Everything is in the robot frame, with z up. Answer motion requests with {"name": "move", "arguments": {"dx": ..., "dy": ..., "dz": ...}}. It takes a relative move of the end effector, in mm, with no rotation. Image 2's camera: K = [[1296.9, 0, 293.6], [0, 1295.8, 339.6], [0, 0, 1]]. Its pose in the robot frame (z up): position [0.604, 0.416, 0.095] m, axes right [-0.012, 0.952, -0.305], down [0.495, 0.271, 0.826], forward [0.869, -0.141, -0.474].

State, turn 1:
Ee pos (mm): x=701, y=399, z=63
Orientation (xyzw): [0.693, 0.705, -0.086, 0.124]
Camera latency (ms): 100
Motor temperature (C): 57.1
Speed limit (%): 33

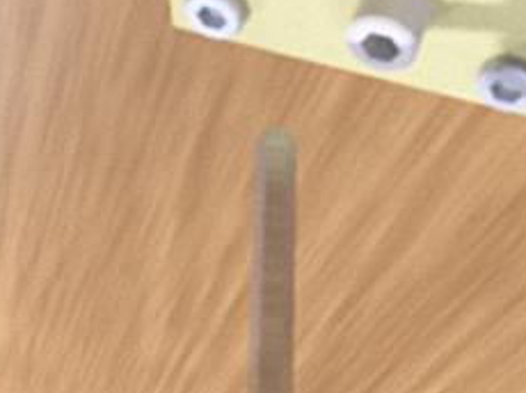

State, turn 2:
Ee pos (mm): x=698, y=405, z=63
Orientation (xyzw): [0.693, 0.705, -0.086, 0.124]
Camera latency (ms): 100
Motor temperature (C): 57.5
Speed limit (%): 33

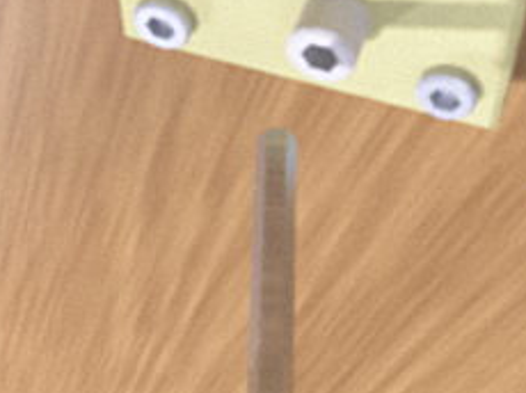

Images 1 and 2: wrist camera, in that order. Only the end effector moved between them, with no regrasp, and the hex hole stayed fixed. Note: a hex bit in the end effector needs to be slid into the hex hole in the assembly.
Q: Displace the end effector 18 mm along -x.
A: {"name": "move", "arguments": {"dx": -18, "dy": 0, "dz": 0}}
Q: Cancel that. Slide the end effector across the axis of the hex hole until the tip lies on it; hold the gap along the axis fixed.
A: {"name": "move", "arguments": {"dx": 0, "dy": 1, "dz": 0}}
